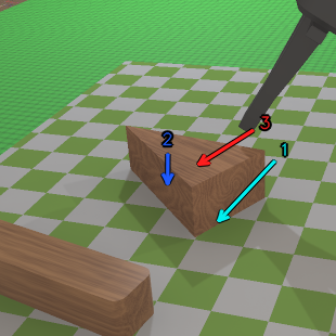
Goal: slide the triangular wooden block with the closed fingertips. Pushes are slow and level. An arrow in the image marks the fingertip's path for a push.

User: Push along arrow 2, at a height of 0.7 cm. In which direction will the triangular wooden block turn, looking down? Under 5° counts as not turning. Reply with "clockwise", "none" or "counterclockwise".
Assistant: counterclockwise
